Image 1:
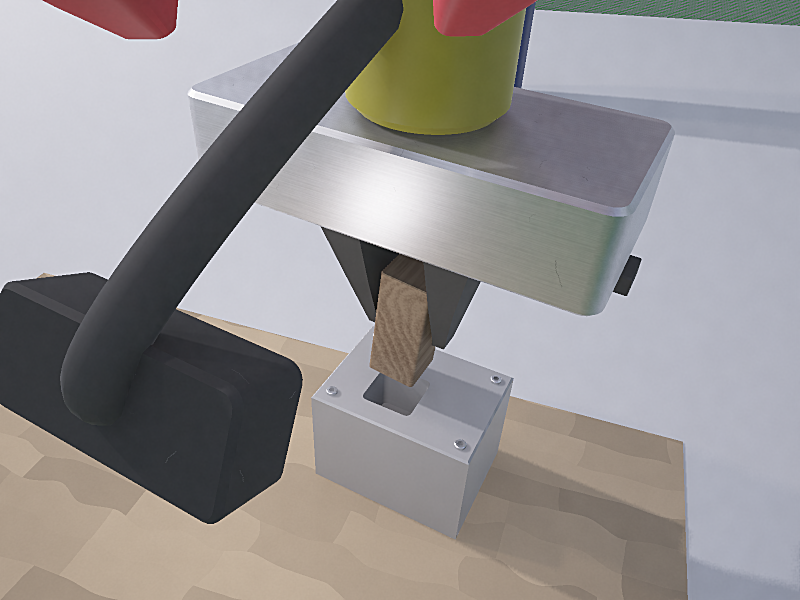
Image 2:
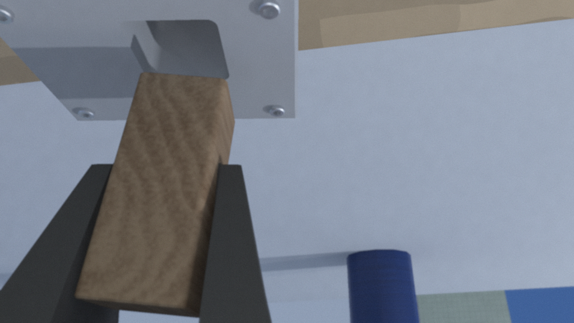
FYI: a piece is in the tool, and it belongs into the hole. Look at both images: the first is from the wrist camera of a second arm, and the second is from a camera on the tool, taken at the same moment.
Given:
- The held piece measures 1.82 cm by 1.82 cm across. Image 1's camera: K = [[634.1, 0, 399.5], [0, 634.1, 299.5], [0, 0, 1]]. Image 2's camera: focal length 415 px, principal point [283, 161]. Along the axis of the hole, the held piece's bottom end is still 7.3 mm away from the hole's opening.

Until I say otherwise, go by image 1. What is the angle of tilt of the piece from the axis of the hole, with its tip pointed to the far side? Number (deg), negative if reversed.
3
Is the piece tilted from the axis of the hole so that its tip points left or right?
left
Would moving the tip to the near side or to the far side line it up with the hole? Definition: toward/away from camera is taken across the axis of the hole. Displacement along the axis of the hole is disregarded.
near side
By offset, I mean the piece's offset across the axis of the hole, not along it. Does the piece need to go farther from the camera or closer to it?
Closer to the camera, by 6.9 mm.
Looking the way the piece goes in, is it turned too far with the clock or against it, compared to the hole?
With it
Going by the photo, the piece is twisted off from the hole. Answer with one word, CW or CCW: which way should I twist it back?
CCW
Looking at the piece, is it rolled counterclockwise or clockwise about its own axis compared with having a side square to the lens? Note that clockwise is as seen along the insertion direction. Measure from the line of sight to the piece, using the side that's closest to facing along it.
clockwise
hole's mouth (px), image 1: [396, 389]
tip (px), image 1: [401, 362]
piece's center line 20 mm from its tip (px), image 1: [408, 323]
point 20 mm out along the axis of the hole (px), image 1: [399, 350]
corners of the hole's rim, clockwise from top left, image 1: [385, 364], [431, 382], [408, 417], [360, 397]
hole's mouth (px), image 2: [178, 53]
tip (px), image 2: [191, 99]
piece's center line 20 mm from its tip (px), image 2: [172, 181]
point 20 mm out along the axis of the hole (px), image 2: [167, 134]
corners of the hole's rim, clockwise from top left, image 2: [116, 21], [216, 19], [230, 80], [148, 81]
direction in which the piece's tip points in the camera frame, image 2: [0.09, -0.90, 0.43]
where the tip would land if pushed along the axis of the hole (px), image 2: [194, 72]
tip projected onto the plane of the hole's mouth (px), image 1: [400, 376]
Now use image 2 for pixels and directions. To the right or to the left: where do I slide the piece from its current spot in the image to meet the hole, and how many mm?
To the left, 3.8 mm
